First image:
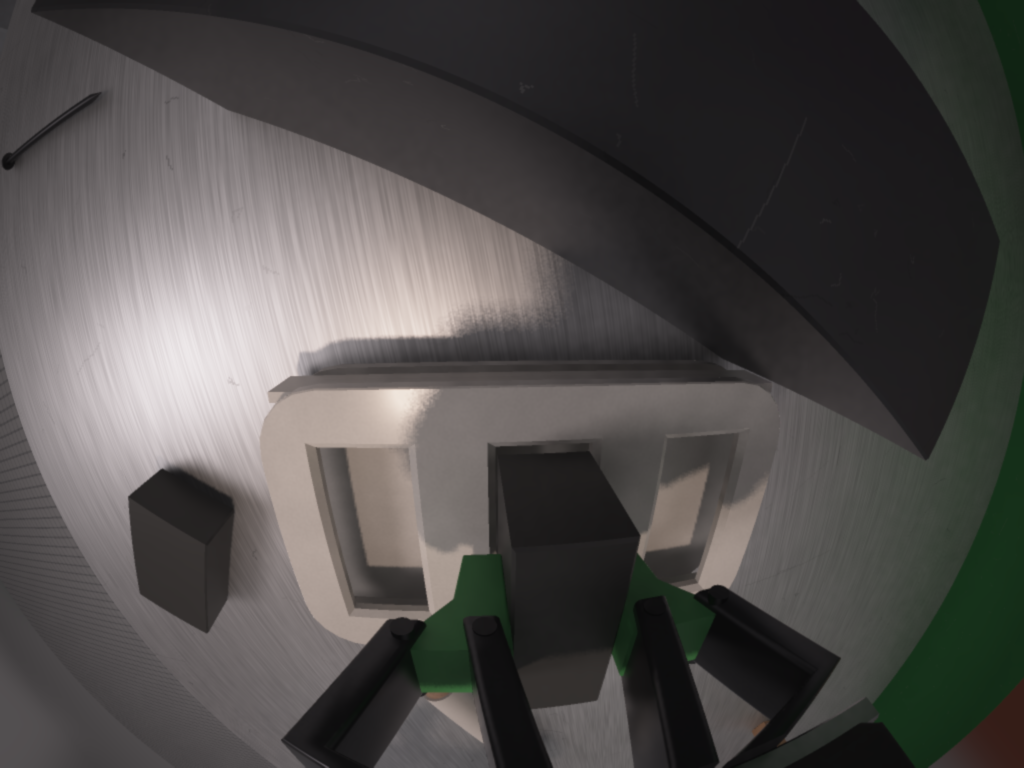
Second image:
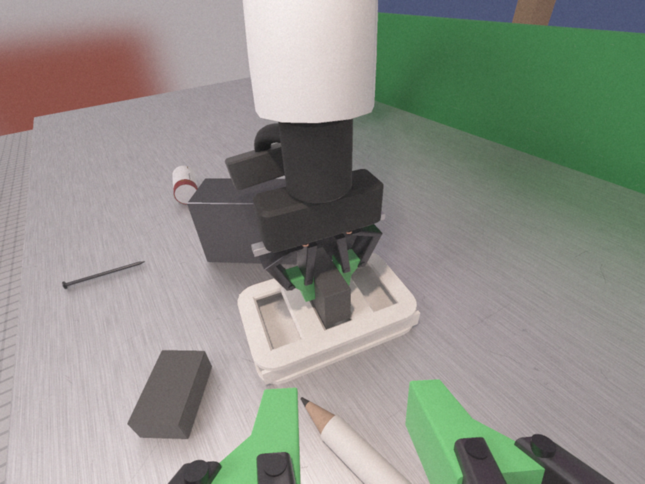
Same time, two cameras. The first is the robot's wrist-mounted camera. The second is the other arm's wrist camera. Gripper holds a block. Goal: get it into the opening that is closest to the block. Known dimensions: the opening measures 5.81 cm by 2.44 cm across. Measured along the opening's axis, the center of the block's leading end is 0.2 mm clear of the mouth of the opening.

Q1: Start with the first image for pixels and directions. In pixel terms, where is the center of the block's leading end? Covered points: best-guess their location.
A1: (539, 542)
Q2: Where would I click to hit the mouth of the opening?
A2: (541, 542)
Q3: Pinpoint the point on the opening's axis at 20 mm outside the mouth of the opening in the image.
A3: (554, 592)
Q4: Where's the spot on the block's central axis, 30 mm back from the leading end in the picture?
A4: (559, 624)
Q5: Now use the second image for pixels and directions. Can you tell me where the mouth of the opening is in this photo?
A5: (325, 299)
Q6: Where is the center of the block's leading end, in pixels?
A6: (325, 299)
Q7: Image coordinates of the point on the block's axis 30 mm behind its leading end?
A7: (323, 275)
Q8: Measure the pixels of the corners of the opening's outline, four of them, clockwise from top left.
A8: (301, 281), (325, 274), (352, 318), (325, 328)
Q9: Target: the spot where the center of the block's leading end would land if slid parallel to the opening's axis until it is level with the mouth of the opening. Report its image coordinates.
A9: (325, 299)
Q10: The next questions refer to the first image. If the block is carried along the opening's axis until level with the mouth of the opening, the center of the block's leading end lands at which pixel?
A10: (539, 542)
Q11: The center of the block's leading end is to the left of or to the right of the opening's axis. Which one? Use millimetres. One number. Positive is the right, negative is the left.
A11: -0.5
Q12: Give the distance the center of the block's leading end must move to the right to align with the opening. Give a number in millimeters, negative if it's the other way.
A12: 0.5
